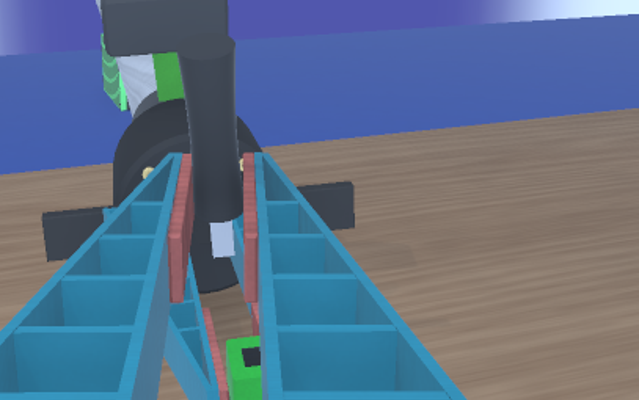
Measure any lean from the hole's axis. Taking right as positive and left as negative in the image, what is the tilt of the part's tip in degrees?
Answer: 3°
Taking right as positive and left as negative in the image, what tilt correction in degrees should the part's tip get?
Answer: -3°
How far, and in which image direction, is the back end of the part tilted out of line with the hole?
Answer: 3° to the left
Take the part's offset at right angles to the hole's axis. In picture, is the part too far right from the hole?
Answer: No
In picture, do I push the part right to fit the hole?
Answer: Yes
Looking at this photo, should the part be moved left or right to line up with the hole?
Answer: It should be moved right.
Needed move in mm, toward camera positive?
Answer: 7.9 mm
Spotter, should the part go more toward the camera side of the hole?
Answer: Yes
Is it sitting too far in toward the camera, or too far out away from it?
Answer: Too far out away from it
